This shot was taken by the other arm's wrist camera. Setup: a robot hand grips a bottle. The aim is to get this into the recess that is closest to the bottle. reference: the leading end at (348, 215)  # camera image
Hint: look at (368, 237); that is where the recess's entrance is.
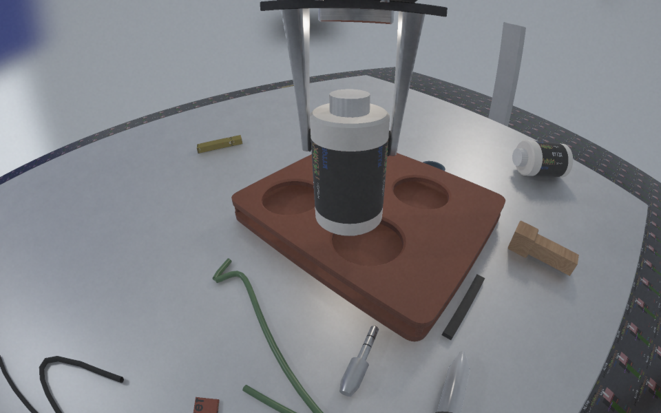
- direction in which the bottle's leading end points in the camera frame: [0.02, 0.82, 0.58]
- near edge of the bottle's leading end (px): (346, 235)
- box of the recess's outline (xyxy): [332, 215, 403, 264]
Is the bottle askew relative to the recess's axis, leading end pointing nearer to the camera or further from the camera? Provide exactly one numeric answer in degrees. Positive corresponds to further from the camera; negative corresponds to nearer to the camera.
-1.2
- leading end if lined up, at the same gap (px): (369, 217)
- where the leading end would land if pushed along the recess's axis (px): (348, 236)
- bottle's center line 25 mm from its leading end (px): (349, 189)
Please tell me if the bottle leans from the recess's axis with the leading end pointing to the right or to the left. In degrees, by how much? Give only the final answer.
right, 0.9 degrees
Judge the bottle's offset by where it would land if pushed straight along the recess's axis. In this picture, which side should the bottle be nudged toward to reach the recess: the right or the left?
It should be nudged toward the right.
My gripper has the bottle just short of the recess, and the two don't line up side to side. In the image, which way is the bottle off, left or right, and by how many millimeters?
Left, 17 mm
